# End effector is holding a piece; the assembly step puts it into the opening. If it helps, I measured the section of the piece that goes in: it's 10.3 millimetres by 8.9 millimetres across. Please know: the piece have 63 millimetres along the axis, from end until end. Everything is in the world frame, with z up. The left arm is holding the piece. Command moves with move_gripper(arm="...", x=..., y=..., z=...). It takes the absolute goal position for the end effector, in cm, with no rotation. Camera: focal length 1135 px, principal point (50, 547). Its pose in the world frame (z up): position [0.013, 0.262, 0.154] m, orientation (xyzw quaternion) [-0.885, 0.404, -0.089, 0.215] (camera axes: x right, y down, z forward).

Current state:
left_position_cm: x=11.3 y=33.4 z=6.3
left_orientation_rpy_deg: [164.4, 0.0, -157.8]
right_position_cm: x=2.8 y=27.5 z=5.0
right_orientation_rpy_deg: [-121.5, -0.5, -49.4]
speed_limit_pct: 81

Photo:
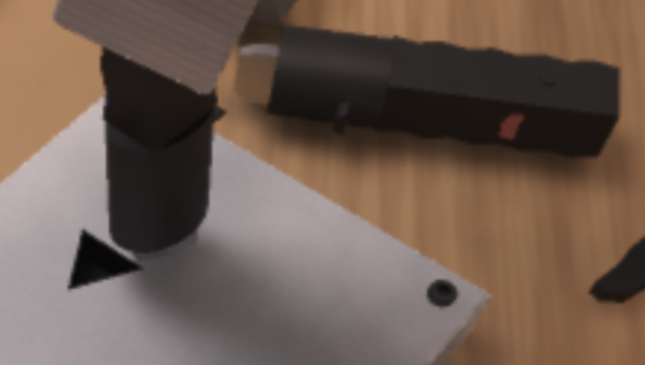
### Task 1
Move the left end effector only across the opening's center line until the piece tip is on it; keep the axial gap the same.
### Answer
move_gripper(arm="left", x=10.5, y=34.0, z=6.3)
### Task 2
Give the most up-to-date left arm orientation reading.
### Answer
[164.4, 0.0, -157.8]
